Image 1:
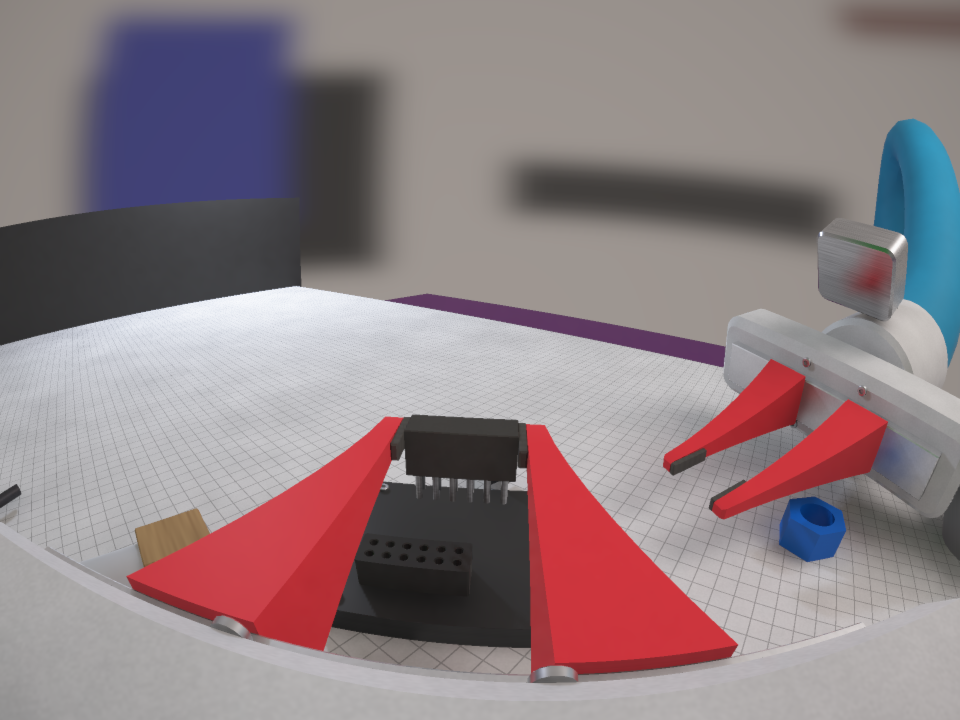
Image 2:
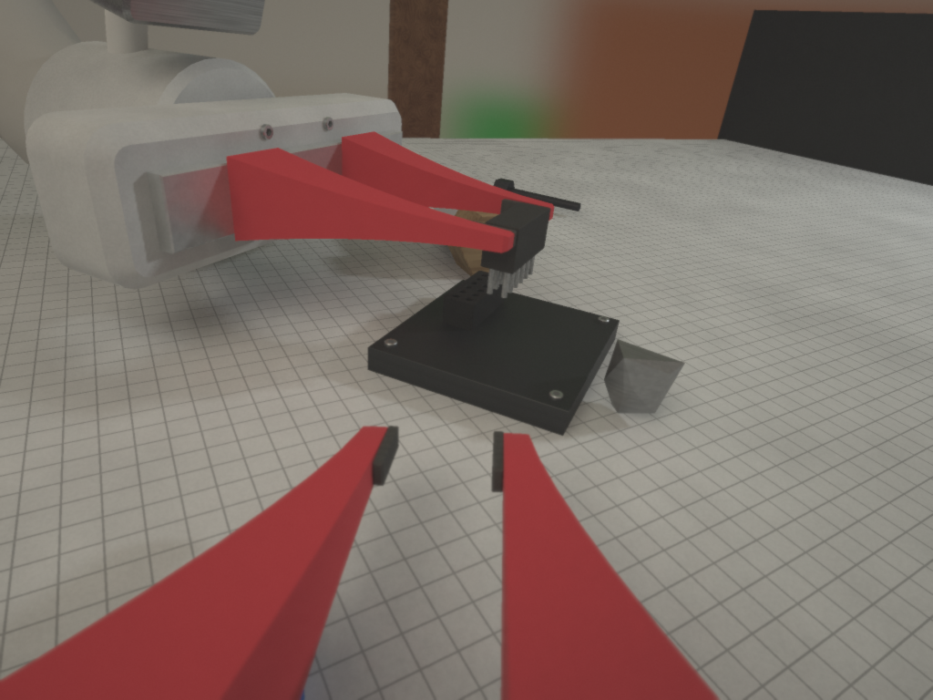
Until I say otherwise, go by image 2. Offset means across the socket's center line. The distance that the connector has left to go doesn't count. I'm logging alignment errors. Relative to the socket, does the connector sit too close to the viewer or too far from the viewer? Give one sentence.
It sits too close to the viewer.
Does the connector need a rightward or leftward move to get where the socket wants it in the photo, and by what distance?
Leftward, 12 mm
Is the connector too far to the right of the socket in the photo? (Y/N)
Y
